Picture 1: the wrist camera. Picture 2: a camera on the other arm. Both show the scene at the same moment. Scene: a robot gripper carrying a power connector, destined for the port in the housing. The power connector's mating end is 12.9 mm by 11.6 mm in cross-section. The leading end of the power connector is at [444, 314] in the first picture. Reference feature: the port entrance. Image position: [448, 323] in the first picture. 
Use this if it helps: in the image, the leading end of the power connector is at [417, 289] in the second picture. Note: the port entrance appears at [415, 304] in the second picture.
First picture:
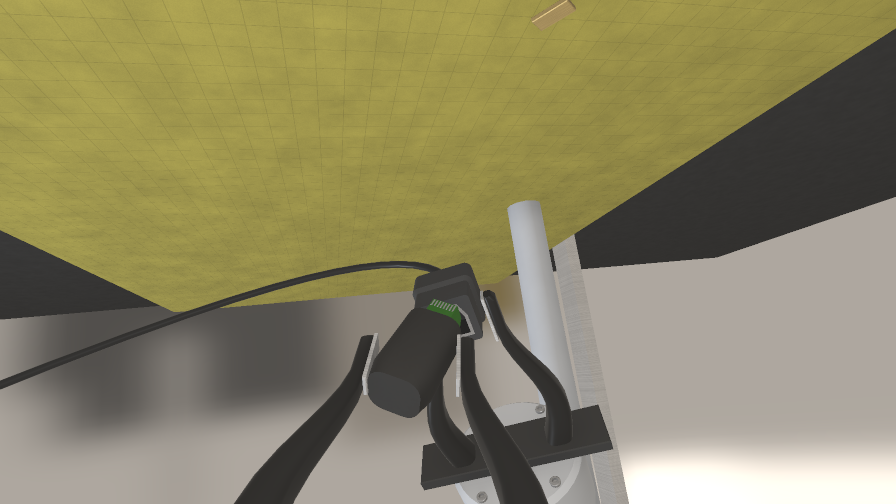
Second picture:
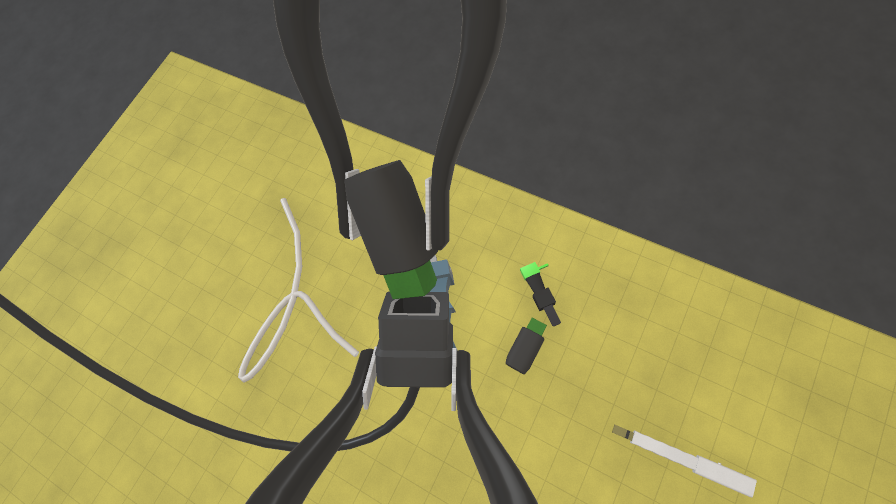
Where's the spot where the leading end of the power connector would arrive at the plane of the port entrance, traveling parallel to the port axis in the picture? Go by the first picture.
[444, 311]

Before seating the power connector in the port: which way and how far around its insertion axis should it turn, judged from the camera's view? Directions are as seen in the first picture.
counterclockwise 26°

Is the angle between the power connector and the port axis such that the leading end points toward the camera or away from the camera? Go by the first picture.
Toward

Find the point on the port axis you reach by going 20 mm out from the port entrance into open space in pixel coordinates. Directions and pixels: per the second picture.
[413, 245]

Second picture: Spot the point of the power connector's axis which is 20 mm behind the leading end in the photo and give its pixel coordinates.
[396, 233]

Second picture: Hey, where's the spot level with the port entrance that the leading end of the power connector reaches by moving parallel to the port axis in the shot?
[417, 296]

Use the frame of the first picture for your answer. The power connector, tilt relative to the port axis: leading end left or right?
Right

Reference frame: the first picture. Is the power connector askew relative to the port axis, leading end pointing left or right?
Right

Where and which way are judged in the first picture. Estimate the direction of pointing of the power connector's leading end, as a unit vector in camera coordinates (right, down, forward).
[0.35, -0.45, 0.82]

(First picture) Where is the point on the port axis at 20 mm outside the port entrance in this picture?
[447, 358]

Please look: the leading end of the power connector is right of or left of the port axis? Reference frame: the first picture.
Left

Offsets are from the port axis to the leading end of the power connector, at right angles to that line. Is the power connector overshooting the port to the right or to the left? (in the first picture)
left

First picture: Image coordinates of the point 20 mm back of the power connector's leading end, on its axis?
[422, 349]

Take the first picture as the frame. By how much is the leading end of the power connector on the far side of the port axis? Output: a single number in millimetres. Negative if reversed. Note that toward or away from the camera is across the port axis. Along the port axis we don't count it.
-5.4

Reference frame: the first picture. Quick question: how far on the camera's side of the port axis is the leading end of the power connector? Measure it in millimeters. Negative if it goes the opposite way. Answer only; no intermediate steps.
5.4

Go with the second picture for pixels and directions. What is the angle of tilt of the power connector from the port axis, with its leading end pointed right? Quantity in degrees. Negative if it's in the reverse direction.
18

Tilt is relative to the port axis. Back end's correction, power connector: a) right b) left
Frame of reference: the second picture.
a
